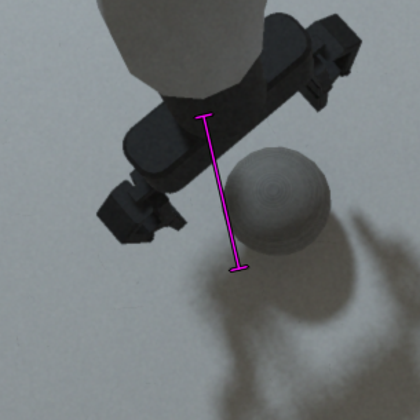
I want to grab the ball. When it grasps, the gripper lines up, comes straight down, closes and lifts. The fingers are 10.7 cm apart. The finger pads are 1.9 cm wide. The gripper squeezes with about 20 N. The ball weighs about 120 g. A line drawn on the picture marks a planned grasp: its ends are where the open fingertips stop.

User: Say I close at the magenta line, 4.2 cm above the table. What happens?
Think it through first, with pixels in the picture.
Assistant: Open fingertips: (203, 116) and (238, 268)
Way in: clear.
The fingers overlap it by 2.2 cm from their tips.
They only catch its edge, so the first finger pushes it aside.
Answer: A finger catches its edge, and pushes it aside.
